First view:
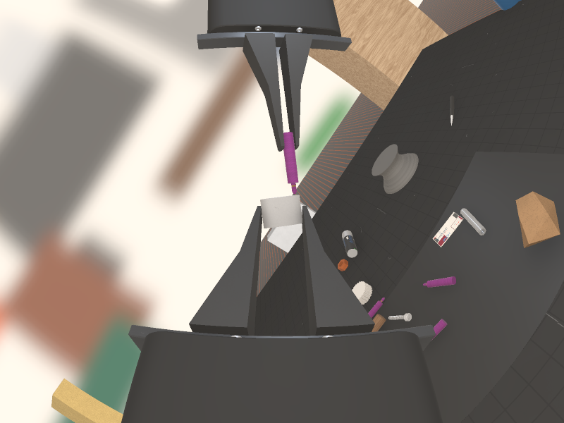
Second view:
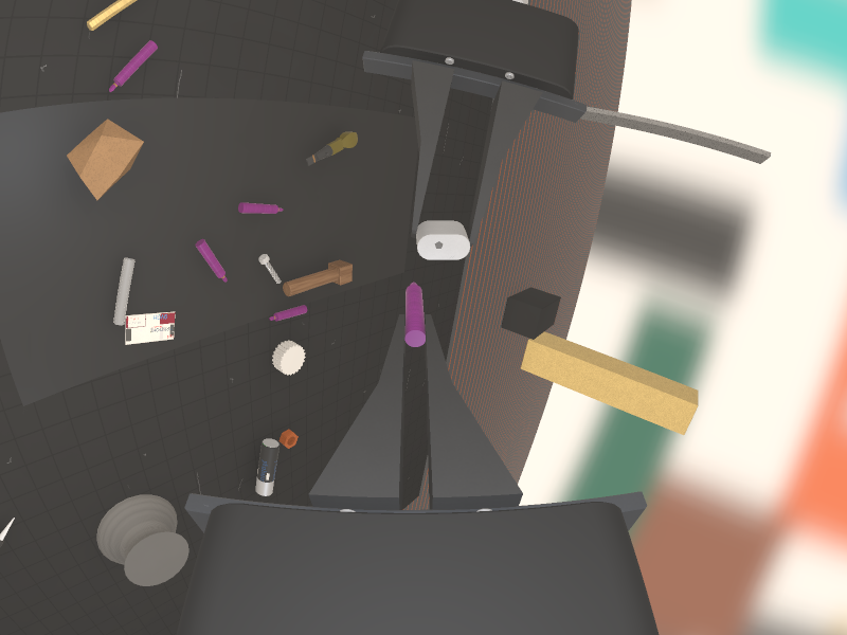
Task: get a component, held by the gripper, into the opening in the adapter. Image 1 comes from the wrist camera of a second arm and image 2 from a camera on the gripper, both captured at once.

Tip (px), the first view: (294, 193)
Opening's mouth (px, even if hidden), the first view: (283, 196)
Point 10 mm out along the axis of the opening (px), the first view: (281, 181)
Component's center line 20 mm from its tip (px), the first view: (291, 167)
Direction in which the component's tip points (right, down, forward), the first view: [0.12, 0.99, 0.01]
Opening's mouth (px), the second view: (438, 245)
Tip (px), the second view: (413, 283)
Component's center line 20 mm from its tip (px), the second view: (414, 305)
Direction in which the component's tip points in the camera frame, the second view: [-0.04, -0.57, 0.82]
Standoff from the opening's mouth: 1.8 mm
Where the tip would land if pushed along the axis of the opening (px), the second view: (413, 281)
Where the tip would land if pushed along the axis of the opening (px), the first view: (294, 196)
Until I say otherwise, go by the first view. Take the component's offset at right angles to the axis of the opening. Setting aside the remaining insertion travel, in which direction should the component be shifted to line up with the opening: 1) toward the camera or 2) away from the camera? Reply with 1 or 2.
1
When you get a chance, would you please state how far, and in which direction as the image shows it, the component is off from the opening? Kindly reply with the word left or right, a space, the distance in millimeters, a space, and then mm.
right 7.5 mm
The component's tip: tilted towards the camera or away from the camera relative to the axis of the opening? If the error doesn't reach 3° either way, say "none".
none
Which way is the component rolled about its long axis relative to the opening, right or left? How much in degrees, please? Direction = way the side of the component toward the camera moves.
Can't tell exactly from this view: probably between 12.0° left and 25.0° right. A closer look or another angle would help.
